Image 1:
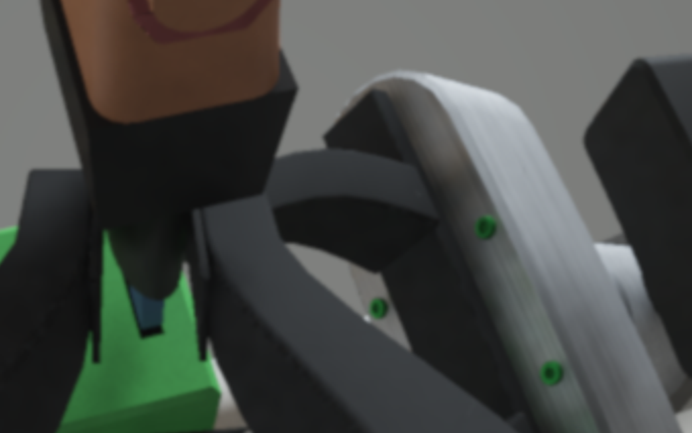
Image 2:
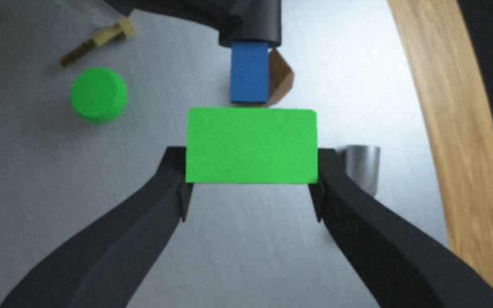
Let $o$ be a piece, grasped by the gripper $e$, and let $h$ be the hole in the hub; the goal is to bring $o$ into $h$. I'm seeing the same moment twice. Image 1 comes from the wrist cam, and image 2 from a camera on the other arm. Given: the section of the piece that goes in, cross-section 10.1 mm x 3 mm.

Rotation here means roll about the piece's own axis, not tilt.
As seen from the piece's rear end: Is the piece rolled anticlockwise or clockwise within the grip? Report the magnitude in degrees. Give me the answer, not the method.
14° anticlockwise
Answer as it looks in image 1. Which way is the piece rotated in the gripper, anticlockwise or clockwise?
Anticlockwise
